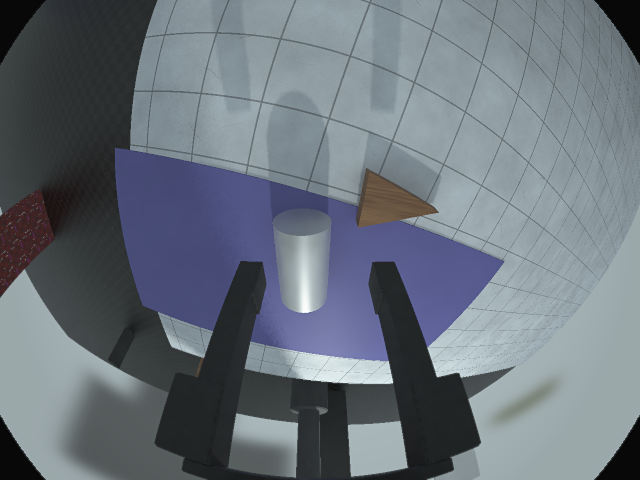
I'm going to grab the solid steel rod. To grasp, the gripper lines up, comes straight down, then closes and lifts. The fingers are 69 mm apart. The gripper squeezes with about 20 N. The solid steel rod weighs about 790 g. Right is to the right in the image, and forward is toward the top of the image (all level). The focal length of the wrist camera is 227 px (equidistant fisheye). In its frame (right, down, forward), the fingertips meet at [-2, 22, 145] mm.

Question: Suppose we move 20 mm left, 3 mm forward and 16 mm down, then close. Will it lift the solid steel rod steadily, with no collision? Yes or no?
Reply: No
